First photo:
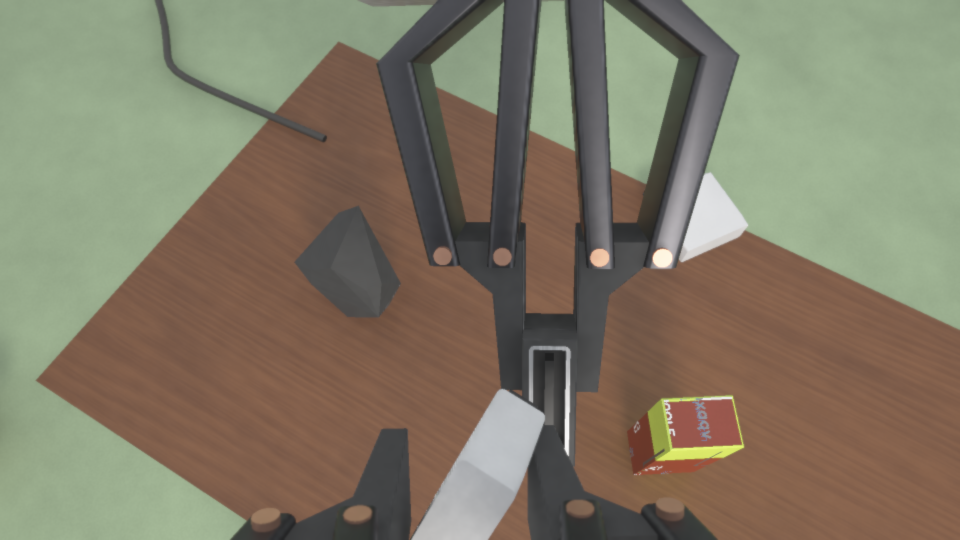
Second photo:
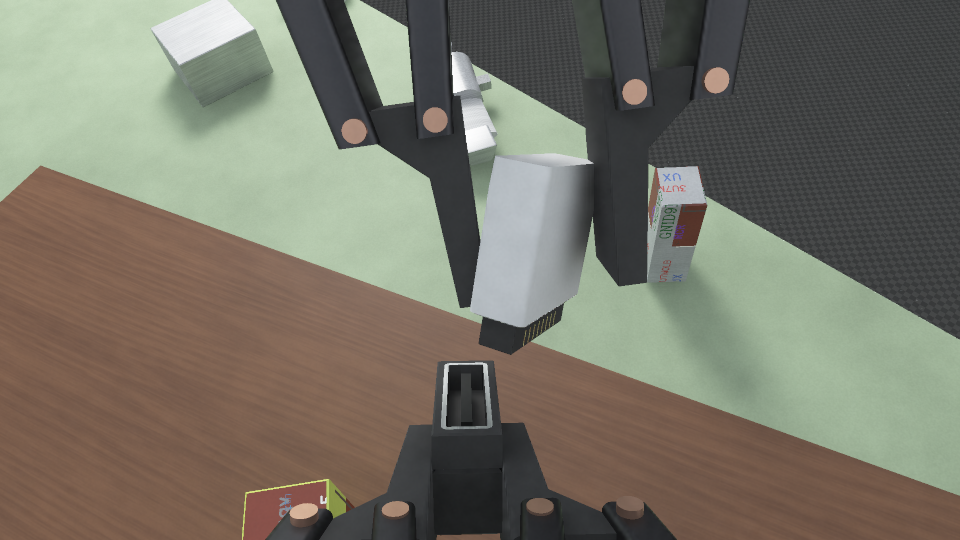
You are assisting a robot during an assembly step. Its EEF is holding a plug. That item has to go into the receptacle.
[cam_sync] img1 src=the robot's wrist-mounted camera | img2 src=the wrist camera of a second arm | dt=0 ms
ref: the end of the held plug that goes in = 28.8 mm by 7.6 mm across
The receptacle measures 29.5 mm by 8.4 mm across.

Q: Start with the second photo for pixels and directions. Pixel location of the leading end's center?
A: [522, 332]
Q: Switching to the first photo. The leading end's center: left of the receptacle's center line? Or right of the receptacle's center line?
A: Left
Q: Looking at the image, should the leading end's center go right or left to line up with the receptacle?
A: Right
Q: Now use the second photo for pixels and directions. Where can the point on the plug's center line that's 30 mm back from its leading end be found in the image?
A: [546, 200]
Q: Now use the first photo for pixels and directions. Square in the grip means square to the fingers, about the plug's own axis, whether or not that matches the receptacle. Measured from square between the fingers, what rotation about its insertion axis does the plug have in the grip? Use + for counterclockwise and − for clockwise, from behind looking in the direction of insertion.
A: -29°
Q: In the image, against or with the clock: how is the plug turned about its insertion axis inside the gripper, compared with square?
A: with the clock
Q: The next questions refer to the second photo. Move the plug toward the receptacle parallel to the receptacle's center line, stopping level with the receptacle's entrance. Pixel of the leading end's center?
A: [521, 381]
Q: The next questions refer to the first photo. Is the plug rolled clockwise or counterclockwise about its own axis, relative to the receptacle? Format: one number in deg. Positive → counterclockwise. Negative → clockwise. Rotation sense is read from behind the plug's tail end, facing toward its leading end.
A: -29
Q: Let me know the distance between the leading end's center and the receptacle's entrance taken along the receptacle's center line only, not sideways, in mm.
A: 12 mm
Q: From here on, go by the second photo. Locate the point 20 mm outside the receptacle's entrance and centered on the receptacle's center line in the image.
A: [464, 306]
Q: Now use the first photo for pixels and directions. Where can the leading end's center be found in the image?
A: [496, 442]
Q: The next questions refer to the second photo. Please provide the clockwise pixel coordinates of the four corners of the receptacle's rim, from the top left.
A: [448, 365], [483, 364], [487, 426], [445, 427]
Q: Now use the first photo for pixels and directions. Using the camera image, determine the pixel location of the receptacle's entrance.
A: [549, 404]
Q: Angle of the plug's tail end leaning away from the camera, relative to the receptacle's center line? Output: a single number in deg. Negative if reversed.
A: +1
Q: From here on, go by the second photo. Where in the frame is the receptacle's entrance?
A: [466, 392]
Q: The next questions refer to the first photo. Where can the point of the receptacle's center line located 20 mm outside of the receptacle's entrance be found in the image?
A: [549, 441]
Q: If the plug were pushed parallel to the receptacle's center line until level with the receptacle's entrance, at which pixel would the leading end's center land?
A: [499, 420]
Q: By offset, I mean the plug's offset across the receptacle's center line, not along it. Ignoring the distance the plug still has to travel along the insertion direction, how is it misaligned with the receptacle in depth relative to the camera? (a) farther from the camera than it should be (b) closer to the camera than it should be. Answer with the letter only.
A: a
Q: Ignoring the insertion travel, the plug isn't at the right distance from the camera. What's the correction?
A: Bring it closer to the camera.
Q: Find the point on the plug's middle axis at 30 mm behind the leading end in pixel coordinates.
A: [461, 513]
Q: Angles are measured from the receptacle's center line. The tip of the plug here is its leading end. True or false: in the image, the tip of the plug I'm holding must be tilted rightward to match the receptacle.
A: False
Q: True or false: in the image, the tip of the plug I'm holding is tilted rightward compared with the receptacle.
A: True
